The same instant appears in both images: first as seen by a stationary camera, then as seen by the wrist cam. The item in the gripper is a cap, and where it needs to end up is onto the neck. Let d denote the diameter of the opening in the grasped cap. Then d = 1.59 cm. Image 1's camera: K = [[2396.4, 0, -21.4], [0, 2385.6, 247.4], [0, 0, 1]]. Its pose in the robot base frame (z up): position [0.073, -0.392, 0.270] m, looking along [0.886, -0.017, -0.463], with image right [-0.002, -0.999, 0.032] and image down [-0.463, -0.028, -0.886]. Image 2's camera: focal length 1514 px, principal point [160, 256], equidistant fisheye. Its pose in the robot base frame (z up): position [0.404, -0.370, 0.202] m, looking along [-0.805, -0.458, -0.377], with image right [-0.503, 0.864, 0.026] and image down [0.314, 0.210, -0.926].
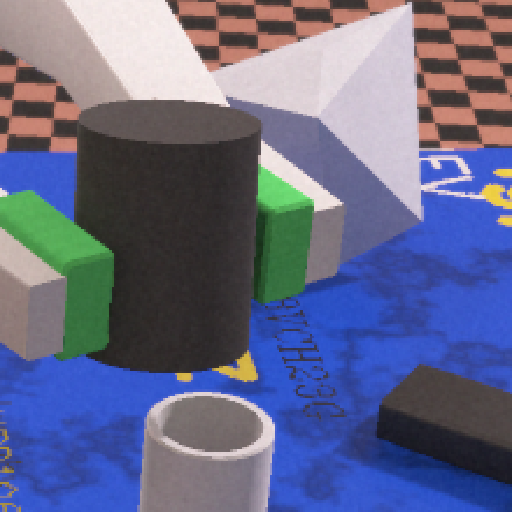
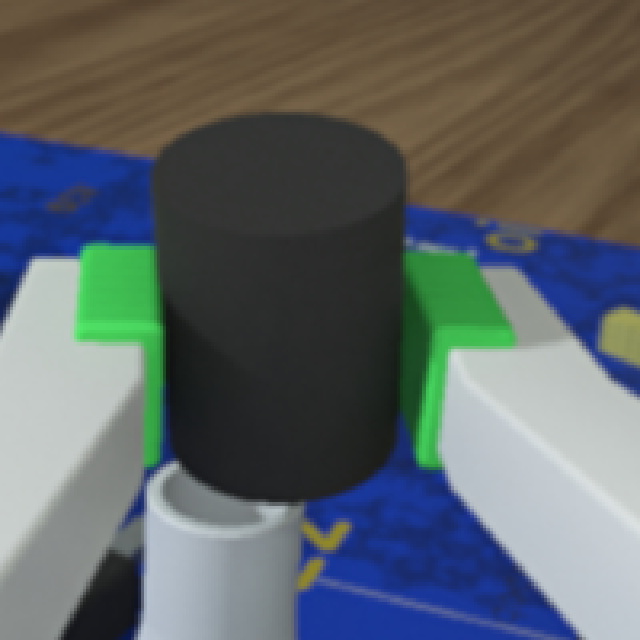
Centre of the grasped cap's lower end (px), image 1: [159, 343]
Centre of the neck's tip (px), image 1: [210, 423]
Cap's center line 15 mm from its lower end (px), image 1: [165, 212]
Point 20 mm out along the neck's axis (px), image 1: [224, 264]
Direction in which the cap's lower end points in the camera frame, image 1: [-0.02, 0.96, 0.29]
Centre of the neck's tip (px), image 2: [226, 491]
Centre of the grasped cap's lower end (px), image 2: [283, 432]
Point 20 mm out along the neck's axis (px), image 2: [236, 288]
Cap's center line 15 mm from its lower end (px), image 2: [281, 283]
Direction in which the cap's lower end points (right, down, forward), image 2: [0.06, 0.85, 0.52]
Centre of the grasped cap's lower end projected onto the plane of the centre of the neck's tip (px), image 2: [276, 520]
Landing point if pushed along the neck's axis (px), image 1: [153, 412]
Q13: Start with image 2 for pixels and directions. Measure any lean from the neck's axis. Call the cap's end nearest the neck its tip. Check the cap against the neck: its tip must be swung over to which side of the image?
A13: Left
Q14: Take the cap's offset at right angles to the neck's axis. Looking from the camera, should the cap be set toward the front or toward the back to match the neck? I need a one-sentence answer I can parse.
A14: It should be set toward the back.
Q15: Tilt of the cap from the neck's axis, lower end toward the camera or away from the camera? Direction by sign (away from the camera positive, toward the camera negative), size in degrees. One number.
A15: 10
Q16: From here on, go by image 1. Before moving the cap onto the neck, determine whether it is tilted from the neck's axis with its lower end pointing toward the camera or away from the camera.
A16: Toward
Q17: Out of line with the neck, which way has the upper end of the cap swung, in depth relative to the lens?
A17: Away from the lens
